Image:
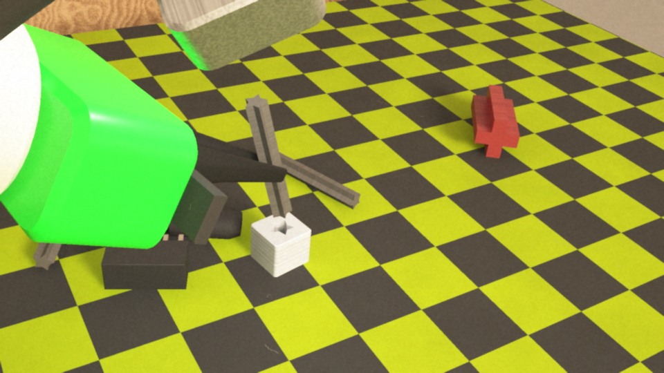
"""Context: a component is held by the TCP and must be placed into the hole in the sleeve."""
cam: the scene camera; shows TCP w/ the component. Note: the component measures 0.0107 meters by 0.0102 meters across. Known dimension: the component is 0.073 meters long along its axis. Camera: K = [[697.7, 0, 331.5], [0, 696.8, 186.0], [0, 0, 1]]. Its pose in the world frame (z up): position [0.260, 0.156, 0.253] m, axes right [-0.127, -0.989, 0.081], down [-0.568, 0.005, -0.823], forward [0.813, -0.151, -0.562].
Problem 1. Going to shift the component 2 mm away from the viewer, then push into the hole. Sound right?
No. Tilt the component's tail end 12 degrees to the right and 9 degrees away from the viewer, pivoting on its lower end. Then make that move, and slide it straight in.
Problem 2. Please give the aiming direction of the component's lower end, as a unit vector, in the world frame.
[0.14, -0.22, -0.97]
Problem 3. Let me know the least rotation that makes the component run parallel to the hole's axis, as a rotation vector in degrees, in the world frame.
[12, 8, 0]
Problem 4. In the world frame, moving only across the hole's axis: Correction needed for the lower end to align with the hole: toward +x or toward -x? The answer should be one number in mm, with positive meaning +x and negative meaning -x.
2
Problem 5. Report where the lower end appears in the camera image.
(281, 212)
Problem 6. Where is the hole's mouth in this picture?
(281, 227)
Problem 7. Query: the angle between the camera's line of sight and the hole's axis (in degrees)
52 degrees
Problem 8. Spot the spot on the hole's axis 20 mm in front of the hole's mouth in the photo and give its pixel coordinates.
(282, 196)
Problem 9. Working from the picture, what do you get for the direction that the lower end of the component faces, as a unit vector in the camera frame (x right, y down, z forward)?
[0.12, 0.72, 0.69]
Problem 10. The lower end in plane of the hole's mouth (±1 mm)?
no
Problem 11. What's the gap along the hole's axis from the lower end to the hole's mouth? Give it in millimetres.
12 mm
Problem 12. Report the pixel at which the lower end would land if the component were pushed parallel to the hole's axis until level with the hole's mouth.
(280, 229)
